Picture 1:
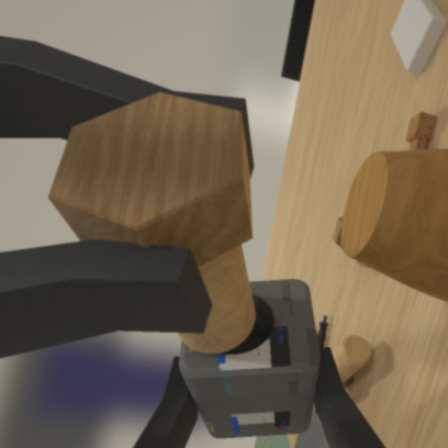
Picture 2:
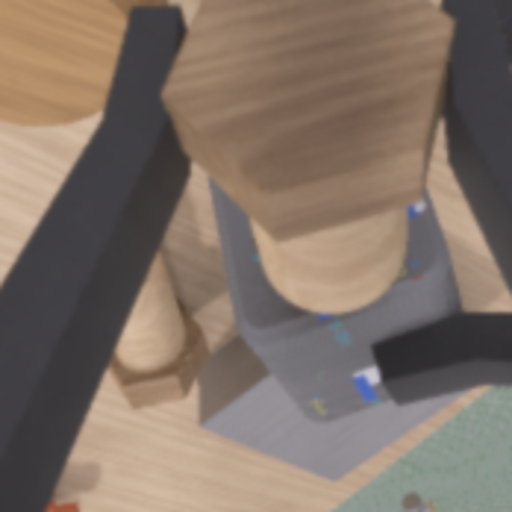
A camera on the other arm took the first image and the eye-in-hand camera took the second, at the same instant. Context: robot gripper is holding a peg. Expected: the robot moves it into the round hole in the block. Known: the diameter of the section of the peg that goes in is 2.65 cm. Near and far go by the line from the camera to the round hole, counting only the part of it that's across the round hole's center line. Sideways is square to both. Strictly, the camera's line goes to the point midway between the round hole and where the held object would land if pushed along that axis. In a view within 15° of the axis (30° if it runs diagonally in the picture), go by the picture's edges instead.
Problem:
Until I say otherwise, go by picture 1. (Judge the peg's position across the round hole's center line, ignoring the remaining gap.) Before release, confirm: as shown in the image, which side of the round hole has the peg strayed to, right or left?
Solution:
Left

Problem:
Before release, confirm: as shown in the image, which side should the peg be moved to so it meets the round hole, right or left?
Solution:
Right

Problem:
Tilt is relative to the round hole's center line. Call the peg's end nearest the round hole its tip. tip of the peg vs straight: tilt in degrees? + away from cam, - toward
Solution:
+7°

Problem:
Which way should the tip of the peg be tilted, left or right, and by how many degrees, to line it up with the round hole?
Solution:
Left, 4 degrees

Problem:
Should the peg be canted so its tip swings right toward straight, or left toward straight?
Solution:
Left

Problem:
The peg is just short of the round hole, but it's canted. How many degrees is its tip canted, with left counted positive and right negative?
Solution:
-4°
